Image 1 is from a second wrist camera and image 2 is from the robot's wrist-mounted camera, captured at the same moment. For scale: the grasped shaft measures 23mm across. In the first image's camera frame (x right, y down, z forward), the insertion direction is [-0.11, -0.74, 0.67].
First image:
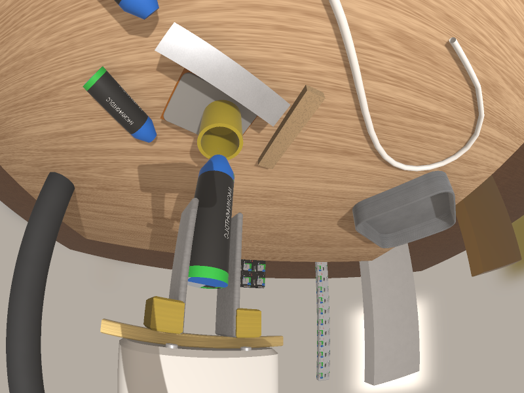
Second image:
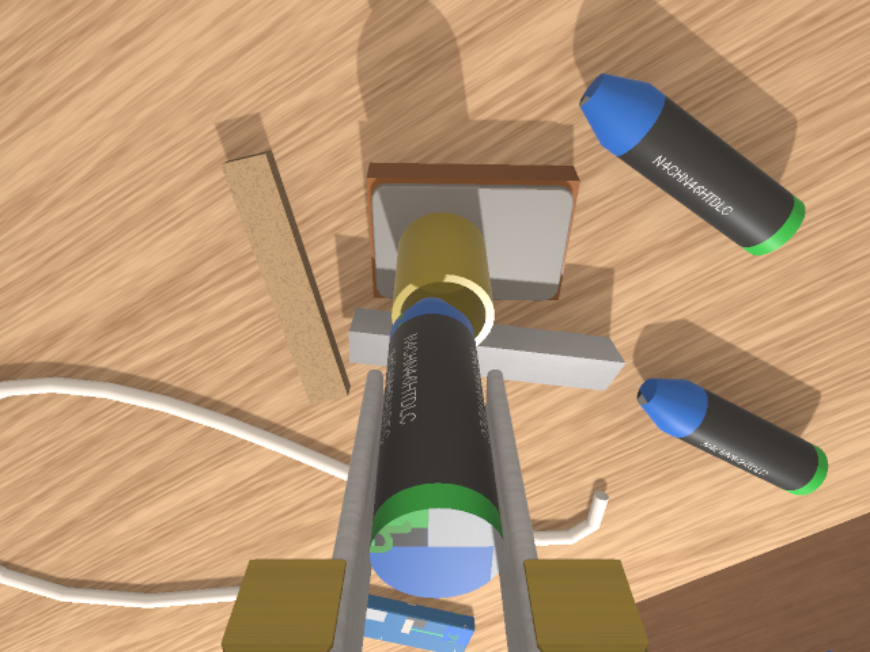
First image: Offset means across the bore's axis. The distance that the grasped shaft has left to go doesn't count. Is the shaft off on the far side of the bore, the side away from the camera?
Yes
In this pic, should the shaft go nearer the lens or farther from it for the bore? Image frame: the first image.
Nearer
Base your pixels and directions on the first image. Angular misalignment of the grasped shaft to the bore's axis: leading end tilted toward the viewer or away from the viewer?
toward
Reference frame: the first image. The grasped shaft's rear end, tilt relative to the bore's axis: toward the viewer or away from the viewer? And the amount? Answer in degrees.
away, 7°
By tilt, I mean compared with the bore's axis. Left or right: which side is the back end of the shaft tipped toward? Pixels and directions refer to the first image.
Left
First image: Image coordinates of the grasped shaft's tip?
[218, 160]
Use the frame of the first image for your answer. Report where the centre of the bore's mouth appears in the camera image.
[220, 143]
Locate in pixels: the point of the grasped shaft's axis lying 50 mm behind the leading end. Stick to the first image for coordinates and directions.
[210, 225]
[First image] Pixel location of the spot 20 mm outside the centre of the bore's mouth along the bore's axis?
[219, 161]
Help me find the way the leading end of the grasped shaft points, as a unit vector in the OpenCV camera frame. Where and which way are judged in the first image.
[-0.02, -0.81, 0.59]
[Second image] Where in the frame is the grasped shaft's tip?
[431, 314]
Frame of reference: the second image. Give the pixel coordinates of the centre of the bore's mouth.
[443, 317]
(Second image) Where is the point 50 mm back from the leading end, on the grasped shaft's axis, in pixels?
[434, 428]
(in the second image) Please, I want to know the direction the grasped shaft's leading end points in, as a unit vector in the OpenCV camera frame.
[-0.02, -0.51, 0.86]
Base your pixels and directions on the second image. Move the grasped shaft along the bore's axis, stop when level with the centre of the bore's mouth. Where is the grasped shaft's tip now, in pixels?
[431, 297]
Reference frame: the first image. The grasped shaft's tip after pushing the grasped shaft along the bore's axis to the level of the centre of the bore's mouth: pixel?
[219, 153]
